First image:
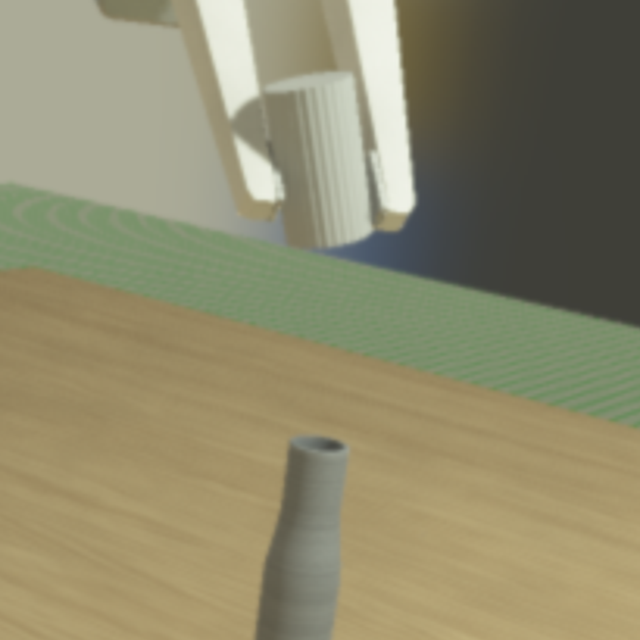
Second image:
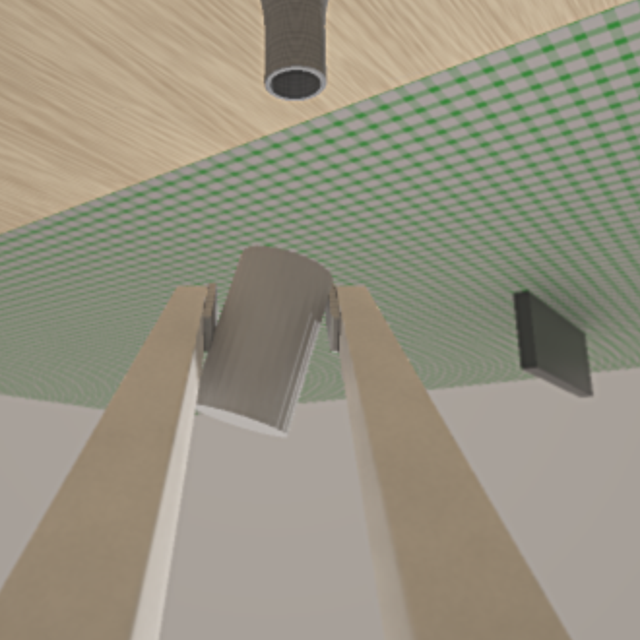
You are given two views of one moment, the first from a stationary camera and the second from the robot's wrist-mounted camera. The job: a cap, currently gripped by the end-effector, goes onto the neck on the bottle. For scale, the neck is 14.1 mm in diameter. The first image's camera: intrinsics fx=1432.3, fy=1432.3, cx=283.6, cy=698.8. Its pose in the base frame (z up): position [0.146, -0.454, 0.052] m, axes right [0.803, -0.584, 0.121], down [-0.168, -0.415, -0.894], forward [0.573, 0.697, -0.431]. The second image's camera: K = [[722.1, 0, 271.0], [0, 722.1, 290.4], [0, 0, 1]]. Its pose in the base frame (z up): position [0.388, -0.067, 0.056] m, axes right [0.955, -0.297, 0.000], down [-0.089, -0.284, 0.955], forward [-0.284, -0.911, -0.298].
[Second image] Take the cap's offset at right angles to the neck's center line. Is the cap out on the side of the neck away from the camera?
No
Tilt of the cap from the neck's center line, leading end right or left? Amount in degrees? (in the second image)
right, 17°
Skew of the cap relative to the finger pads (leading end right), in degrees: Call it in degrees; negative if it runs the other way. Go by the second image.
17
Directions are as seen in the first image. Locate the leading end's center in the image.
(329, 236)
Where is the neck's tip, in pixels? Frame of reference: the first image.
(319, 443)
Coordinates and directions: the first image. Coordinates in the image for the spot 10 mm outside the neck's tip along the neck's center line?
(325, 401)
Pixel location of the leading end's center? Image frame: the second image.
(287, 267)
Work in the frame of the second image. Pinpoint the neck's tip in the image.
(295, 84)
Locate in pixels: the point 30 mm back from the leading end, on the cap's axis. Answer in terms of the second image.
(241, 411)
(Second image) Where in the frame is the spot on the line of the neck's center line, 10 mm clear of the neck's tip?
(295, 124)
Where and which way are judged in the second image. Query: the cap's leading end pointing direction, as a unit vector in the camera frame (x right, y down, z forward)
[0.29, -0.91, 0.29]
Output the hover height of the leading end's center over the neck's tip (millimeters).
45.3 mm
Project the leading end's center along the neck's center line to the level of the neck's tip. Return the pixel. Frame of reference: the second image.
(286, 71)
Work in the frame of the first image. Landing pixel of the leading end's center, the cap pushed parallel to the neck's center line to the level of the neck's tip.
(303, 437)
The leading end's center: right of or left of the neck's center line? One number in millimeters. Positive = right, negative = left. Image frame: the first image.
-4.0
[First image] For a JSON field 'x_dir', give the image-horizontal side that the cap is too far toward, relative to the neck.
left
